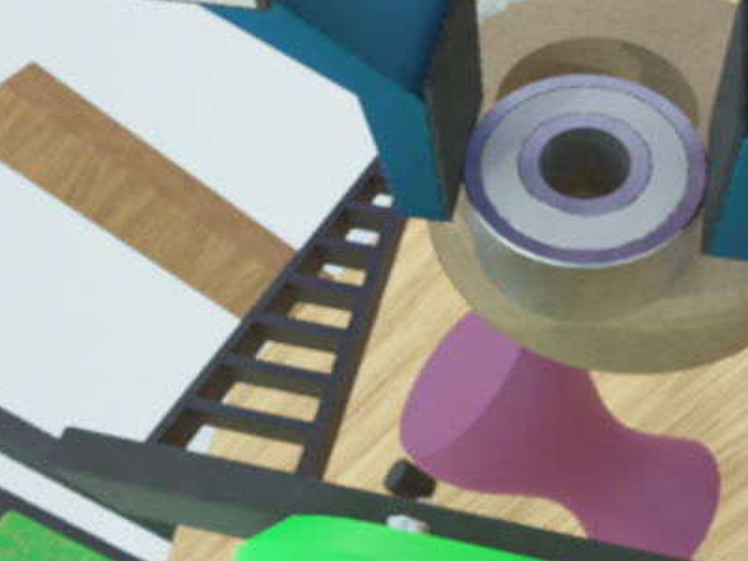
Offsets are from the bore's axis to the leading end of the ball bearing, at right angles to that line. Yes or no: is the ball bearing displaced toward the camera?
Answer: Yes

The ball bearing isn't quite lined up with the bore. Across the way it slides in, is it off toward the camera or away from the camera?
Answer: toward

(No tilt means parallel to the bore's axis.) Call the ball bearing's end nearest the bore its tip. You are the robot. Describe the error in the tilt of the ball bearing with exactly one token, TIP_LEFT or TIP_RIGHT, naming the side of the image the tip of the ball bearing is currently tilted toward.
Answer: TIP_RIGHT

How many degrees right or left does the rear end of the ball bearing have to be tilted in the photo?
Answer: 2° right.

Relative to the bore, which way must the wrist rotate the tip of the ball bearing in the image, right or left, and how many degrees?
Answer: Left, 2 degrees
